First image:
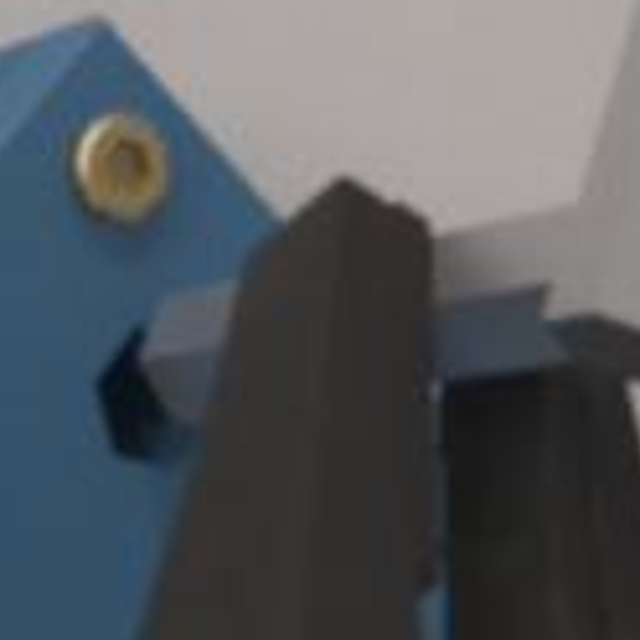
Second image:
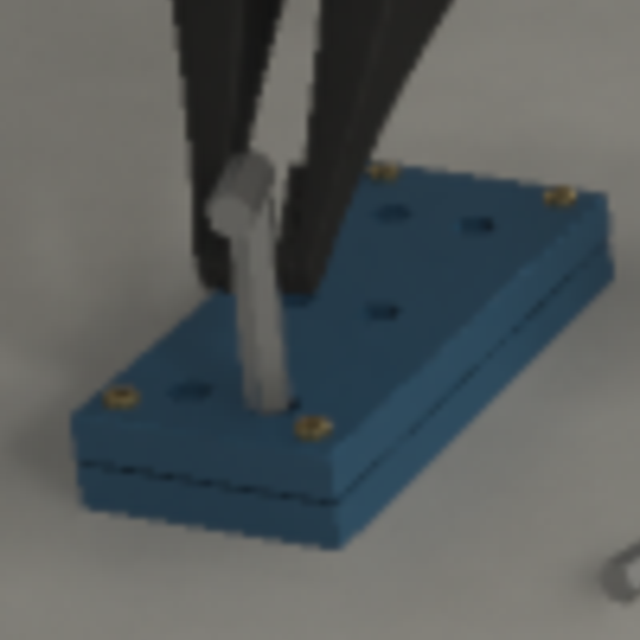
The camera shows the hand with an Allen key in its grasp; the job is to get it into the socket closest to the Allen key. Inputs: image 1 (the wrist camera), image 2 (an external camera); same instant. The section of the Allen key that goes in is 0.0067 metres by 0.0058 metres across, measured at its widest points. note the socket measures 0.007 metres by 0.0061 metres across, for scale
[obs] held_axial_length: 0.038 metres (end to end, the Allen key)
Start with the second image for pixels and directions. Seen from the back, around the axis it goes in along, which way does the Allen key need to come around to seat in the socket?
Clockwise
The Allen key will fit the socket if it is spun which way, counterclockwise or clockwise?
clockwise
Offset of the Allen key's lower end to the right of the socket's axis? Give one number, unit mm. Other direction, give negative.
-1.2
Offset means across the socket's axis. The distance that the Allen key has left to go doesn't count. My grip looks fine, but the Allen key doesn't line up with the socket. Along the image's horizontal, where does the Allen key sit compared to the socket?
To the left of it.
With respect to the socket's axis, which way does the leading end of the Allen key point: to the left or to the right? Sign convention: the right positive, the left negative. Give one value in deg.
-1
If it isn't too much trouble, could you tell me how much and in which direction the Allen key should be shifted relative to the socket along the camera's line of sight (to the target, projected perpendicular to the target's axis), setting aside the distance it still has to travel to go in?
2.2 mm away from the camera
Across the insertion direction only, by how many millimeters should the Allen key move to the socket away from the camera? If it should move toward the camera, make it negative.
+2.2 mm
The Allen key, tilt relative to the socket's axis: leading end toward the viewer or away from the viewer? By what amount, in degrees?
Away, 1°
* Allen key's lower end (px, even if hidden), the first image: (194, 356)
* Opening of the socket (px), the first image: (155, 398)
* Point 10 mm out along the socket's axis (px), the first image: (268, 383)
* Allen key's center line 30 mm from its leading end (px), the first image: (571, 284)
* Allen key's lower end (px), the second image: (268, 405)
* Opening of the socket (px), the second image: (276, 405)
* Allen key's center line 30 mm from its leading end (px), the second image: (251, 211)
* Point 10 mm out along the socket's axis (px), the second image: (269, 341)
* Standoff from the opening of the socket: 1.1 mm
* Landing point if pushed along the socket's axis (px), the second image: (269, 412)
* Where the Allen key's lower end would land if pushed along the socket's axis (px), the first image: (182, 358)
